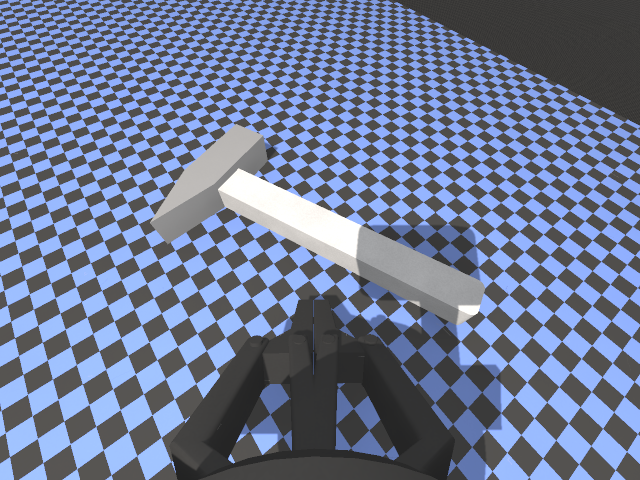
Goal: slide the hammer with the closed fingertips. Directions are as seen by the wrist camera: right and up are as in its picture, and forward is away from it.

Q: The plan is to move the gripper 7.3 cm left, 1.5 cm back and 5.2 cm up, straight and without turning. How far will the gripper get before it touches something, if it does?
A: All the way

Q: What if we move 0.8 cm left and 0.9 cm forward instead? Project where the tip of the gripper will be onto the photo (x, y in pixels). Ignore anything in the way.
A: (296, 307)

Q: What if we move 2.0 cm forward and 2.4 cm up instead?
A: (314, 257)

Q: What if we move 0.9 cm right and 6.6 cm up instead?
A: (333, 170)
